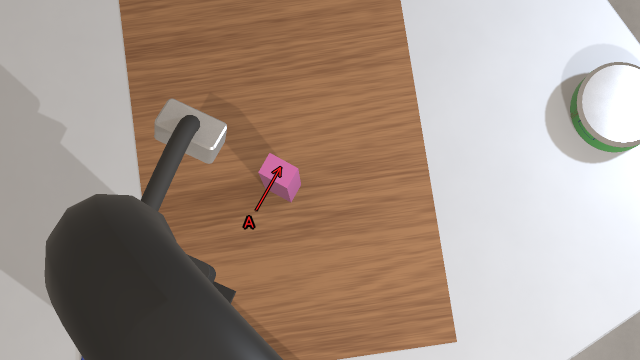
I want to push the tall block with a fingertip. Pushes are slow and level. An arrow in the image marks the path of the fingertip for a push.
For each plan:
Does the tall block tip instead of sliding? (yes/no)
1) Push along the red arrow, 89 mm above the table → yes
